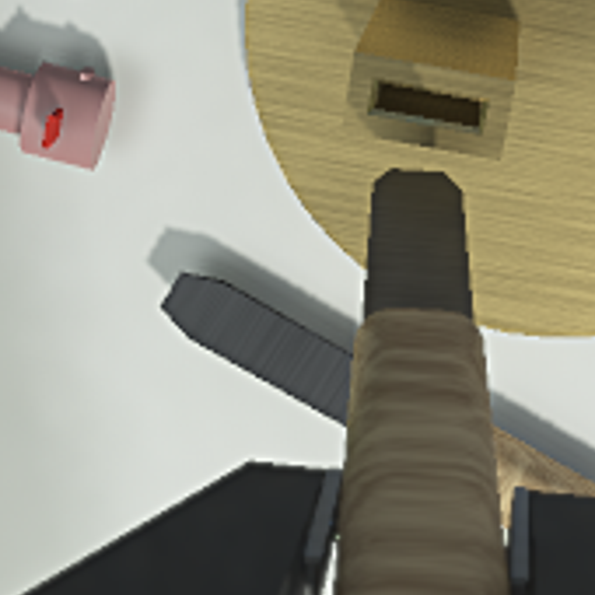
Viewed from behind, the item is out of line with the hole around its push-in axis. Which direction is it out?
Counterclockwise
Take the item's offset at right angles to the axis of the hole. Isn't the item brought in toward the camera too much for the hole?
No
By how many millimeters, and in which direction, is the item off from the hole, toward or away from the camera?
10.1 mm away from the camera
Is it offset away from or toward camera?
Away
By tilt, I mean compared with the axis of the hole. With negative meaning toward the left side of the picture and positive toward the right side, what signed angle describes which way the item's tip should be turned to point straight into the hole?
+5°
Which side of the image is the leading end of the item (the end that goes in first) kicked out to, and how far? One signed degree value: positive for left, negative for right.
5°
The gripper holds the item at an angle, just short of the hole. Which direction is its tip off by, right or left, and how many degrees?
Left, 5 degrees
